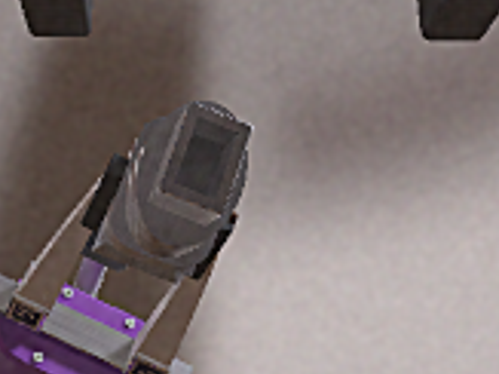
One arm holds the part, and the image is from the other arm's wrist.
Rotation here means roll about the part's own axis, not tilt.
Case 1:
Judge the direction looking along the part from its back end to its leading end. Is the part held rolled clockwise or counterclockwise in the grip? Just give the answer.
clockwise

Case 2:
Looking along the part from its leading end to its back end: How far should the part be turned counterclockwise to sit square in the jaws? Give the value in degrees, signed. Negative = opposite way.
-4
